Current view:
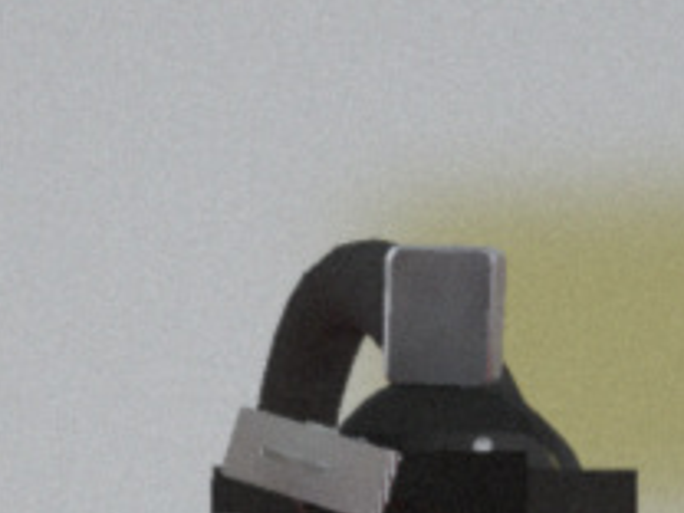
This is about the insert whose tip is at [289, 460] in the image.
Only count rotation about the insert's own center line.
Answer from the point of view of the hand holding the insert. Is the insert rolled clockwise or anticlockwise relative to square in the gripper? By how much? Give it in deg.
17° anticlockwise
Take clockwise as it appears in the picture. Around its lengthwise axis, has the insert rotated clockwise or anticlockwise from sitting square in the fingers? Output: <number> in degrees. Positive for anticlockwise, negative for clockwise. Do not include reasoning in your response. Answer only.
-17
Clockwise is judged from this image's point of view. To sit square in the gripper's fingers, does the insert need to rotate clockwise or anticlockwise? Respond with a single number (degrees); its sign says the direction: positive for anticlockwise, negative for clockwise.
17
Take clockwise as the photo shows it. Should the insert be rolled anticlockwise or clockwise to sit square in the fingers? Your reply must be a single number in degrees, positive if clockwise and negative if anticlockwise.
-17
